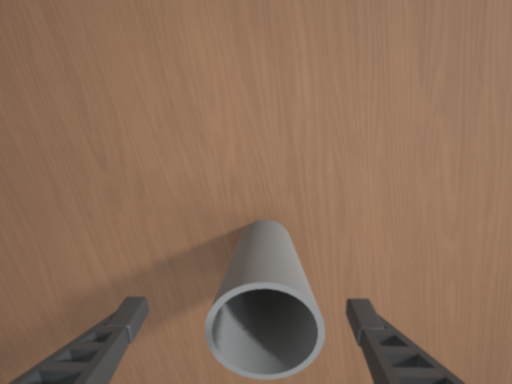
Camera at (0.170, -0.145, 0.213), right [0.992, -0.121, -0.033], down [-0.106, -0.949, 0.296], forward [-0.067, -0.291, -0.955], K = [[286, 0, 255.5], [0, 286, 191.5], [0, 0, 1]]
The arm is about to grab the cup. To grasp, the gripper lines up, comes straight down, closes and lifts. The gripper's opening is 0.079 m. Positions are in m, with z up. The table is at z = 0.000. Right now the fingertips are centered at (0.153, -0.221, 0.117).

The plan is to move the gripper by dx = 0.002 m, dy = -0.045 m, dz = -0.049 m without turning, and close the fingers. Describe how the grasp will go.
It's held firmly, and lifts cleanly.
